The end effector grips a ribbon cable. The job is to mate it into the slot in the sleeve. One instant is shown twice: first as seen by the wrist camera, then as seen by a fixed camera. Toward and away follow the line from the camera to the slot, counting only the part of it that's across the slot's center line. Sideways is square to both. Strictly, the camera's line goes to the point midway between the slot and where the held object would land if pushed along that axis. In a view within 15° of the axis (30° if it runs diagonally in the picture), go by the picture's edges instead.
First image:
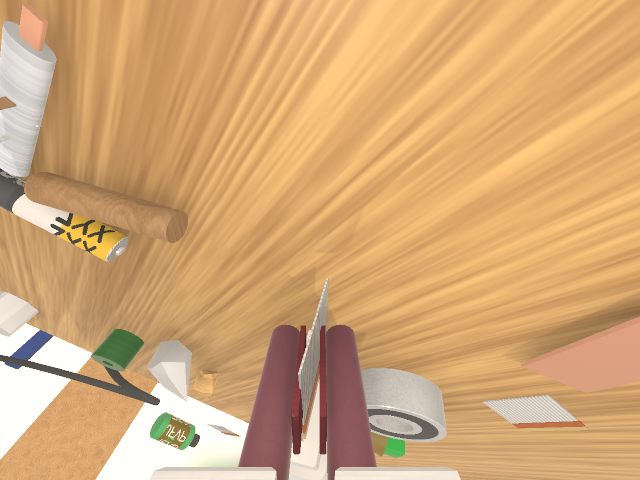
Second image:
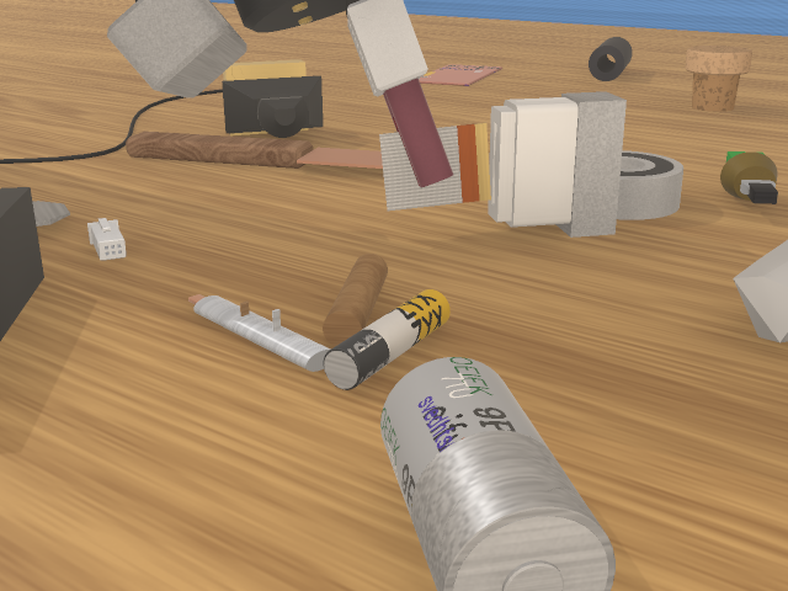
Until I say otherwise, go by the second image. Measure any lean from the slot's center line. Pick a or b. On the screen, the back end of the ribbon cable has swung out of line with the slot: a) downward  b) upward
a

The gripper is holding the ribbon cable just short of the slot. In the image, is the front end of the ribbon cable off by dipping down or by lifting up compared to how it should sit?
up

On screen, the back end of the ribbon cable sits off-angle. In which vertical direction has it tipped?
Down

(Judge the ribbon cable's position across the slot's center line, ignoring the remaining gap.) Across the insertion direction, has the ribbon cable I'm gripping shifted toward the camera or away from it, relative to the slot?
It has shifted away from the camera.

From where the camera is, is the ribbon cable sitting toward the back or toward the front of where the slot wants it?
back

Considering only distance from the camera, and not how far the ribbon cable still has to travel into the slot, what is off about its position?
It is too far from the camera

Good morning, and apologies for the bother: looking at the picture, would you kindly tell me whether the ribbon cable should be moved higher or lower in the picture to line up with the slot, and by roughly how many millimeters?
Lower, by 1.1 mm

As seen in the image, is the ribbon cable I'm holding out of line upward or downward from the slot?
upward

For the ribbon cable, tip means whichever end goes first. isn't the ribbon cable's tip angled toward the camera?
yes

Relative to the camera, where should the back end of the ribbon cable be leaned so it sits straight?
Toward the camera

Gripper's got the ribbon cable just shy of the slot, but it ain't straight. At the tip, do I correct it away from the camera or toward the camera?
Away
